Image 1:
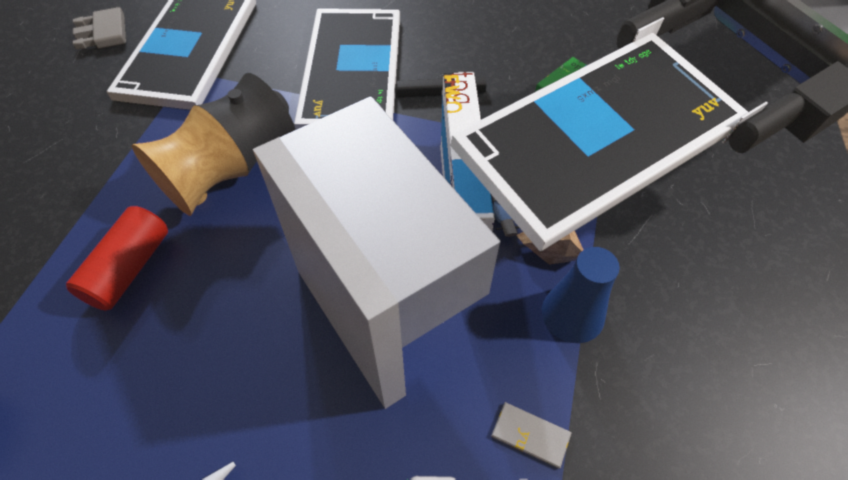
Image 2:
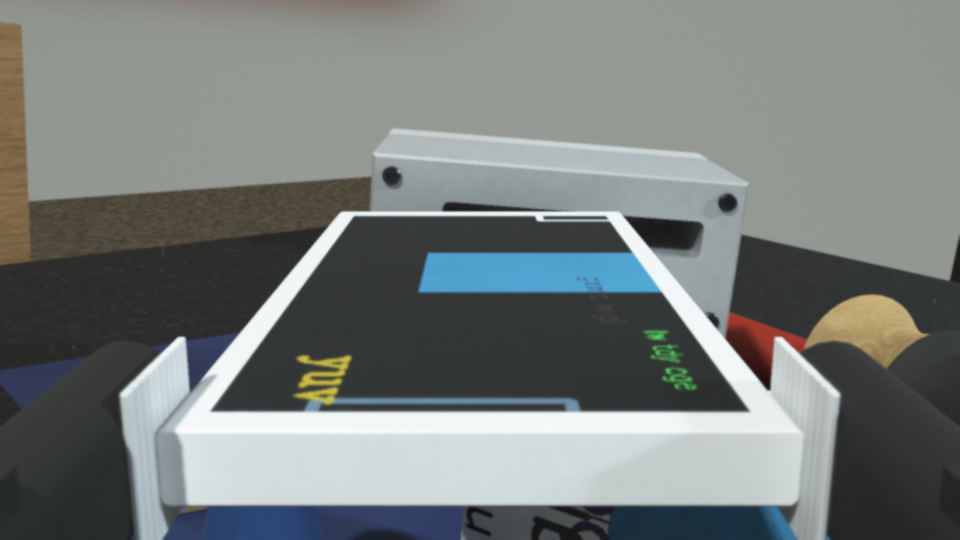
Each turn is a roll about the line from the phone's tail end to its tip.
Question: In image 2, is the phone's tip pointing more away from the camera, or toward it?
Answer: Away
